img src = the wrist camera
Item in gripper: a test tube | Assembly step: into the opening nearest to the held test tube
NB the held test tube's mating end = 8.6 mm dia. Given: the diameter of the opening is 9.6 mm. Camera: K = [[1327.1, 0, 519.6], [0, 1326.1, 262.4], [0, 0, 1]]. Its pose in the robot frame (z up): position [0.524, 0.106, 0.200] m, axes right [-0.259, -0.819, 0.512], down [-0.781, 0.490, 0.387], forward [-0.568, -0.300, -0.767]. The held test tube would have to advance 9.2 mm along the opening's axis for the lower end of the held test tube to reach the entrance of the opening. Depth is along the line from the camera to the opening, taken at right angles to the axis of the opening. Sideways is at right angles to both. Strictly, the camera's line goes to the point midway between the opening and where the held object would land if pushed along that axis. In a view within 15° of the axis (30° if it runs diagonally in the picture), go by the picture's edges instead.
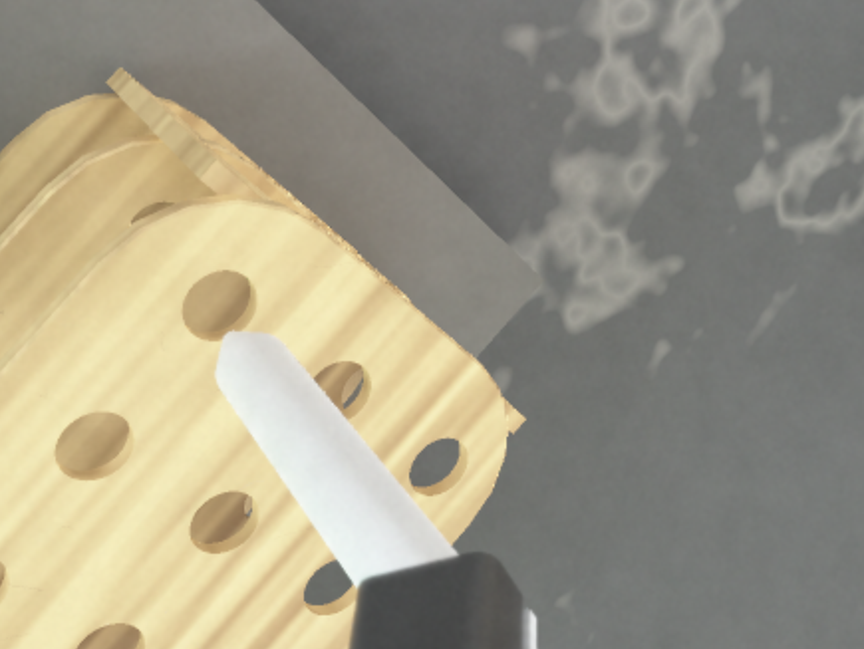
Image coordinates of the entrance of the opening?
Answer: (220, 306)

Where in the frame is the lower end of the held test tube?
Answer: (231, 339)

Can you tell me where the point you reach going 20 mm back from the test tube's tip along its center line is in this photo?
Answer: (291, 417)

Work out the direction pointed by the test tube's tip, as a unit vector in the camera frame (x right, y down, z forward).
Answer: [-0.48, -0.37, 0.80]

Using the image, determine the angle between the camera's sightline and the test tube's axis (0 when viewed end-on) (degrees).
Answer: 30.9

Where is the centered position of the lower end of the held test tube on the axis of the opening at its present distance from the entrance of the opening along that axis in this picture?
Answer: (246, 338)

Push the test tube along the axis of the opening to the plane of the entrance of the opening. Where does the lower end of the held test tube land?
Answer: (205, 306)

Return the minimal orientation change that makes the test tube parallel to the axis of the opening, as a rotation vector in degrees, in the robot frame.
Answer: [1, -2, 0]

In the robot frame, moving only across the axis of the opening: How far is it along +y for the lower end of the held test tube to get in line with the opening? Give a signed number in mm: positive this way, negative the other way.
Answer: -1.6

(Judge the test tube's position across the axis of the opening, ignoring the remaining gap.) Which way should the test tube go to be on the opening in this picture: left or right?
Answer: right

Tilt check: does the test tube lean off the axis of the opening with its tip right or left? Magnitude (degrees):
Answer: 0.8° right

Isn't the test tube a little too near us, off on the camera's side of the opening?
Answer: Yes

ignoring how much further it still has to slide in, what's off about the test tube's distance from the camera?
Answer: it's too close

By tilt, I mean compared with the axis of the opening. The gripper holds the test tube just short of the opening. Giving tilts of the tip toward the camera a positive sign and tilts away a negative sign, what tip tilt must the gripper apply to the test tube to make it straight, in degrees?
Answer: +2.5°

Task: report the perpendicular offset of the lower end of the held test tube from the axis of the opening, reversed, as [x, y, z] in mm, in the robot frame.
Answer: [-0.9, -1.6, 0.0]

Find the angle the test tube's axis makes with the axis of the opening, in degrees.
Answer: 2.6
